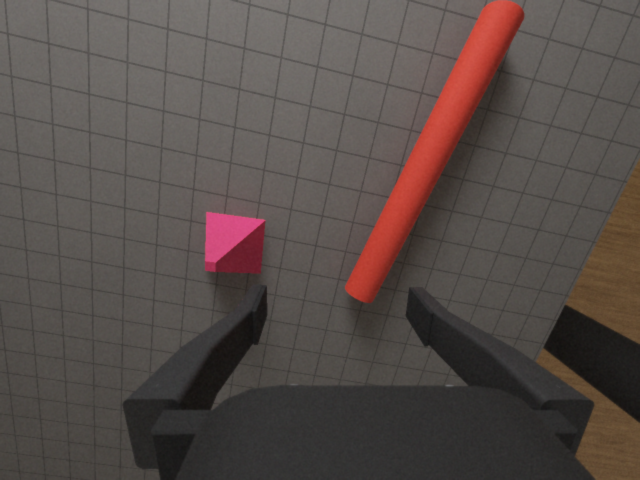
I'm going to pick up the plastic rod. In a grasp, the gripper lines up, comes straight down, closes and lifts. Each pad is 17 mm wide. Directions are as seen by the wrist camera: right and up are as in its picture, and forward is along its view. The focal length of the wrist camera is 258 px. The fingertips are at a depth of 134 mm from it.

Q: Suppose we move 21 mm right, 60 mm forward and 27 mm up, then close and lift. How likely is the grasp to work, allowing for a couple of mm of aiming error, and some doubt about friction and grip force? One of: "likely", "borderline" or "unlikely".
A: borderline

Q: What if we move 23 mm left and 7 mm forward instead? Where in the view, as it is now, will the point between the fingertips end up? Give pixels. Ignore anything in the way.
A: (295, 297)

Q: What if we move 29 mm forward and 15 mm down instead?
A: (334, 313)

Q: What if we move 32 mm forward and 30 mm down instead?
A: (334, 336)

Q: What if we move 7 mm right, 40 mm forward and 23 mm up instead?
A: (343, 253)

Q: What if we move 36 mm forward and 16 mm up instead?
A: (333, 263)

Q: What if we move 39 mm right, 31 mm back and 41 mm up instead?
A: (440, 215)

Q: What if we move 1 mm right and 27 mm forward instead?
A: (336, 290)

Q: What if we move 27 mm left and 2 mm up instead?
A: (286, 296)
